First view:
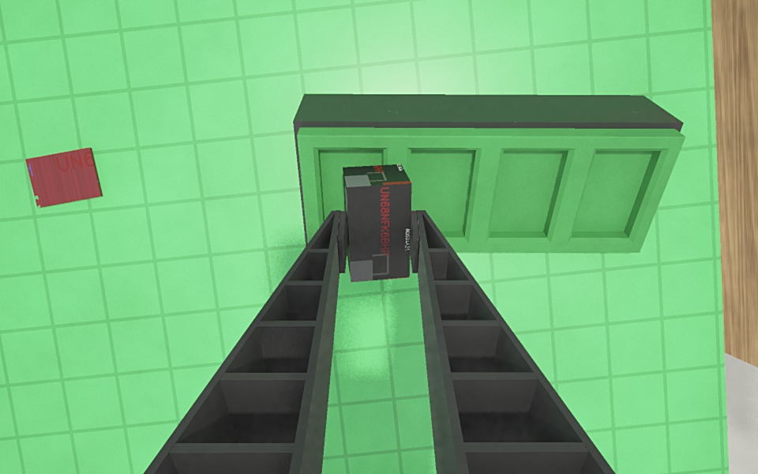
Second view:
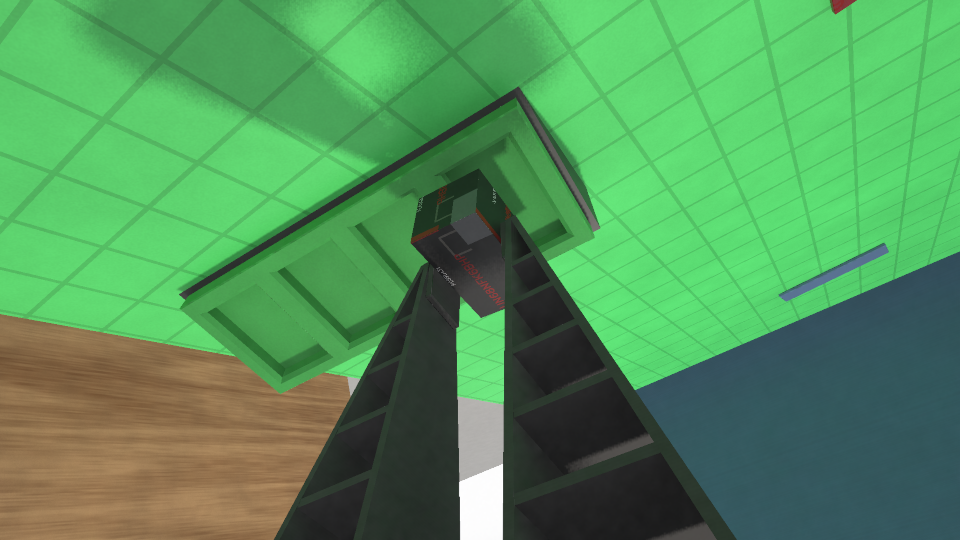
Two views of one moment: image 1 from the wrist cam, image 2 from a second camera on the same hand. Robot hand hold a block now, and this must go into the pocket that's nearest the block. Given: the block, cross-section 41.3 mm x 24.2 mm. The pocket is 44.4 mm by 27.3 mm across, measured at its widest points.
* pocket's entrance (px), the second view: (506, 207)
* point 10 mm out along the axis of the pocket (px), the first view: (350, 209)
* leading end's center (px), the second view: (481, 225)
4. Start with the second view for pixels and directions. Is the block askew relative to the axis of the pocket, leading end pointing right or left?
right
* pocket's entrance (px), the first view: (351, 198)
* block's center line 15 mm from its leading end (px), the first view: (377, 226)
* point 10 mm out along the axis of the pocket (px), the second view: (507, 220)
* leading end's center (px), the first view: (372, 211)
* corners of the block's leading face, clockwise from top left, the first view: (342, 167), (401, 164), (400, 251), (346, 255)
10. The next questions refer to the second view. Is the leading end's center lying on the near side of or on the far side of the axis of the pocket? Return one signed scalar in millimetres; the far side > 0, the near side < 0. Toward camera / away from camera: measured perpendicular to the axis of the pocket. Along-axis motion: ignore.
+2.5
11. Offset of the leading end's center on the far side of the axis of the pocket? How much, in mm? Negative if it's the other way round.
+2.5
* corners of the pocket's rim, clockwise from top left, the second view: (440, 177), (508, 138), (568, 234), (504, 266)
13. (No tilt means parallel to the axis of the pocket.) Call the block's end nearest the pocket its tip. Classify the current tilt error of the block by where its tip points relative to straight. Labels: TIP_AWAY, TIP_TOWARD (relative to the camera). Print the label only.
TIP_TOWARD
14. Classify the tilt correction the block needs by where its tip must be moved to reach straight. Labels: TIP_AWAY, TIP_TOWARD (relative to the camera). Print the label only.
TIP_AWAY
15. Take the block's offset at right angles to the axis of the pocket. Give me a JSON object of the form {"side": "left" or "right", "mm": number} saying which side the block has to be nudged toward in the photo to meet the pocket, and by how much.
{"side": "right", "mm": 9.2}
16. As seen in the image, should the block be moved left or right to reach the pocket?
Right
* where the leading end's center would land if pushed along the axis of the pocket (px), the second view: (481, 214)
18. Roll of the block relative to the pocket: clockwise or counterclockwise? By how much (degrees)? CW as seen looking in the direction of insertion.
0°
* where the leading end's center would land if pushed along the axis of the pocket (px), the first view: (373, 202)
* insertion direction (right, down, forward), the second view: [0.00, -0.57, 0.82]
